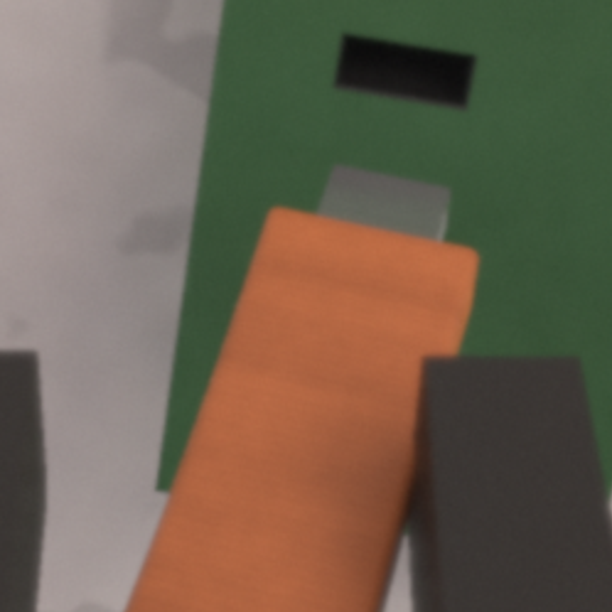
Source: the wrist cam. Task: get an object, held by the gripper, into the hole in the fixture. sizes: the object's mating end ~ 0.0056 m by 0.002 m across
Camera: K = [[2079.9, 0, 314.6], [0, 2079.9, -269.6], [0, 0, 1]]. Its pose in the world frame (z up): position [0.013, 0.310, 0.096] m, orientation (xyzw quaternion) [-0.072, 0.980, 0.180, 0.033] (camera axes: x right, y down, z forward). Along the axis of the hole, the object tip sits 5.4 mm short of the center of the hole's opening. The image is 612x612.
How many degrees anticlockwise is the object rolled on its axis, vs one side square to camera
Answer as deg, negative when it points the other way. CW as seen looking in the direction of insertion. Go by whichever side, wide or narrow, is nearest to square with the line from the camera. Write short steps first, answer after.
Across its tip, its midline runs from (333, 181) to (449, 205)
Square to the camera, that would run from (334, 174) to (447, 212)
So it's rolled about 8° anticlockwise
Answer: 8

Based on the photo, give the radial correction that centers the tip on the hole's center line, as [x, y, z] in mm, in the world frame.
[0.1, -3.4, 0.0]

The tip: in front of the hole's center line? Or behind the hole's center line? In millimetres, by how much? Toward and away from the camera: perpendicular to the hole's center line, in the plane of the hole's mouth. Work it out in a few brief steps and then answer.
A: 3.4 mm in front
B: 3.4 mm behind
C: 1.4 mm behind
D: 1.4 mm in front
Tip at (390, 193), hole at (404, 72)
Gap along the axis ≈ 5.4 mm
Pushed straight in, it lands at (397, 132)
Its miss has a component of 60.4 px away from the viewer
Scale that way ≈ 17.83 px/mm
Offset = 60.4 / 17.83 = 3.4 mm
Answer: B

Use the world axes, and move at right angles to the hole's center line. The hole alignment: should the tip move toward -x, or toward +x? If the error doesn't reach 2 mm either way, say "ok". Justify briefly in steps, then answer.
Move to the right ≈ 0.1 mm, along [-1.00, -0.06, 0.00]
Move away from the viewer ≈ -3.4 mm, along [-0.06, 1.00, 0.00]
x: 0.1 × -1.0 + -3.4 × -0.06 = 0.1 mm
Answer: ok

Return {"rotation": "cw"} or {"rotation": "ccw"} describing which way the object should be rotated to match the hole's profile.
{"rotation": "cw"}

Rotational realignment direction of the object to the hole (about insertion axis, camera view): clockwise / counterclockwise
clockwise

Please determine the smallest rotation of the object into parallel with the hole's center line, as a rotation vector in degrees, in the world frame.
[3, -7, 0]

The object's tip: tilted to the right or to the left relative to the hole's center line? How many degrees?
right, 7 degrees

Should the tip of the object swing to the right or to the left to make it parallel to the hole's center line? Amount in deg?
left, 7 degrees

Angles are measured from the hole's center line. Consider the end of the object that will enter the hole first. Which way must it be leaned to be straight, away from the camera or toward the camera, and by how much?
Away from the camera, 3°

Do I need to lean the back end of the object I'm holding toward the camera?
Yes.
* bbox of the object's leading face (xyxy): [330, 163, 451, 223]
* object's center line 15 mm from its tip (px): (322, 408)
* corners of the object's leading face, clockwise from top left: (335, 163), (451, 187), (446, 223), (330, 199)
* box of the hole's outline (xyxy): [336, 35, 474, 107]
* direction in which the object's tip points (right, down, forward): [0.22, -0.38, 0.90]
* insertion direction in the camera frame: [0.09, -0.35, 0.93]
